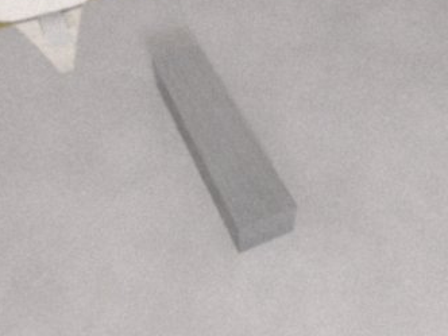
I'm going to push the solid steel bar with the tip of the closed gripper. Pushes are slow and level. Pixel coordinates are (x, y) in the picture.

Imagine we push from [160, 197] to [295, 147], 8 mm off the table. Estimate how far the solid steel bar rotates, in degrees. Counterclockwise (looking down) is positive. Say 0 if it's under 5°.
46
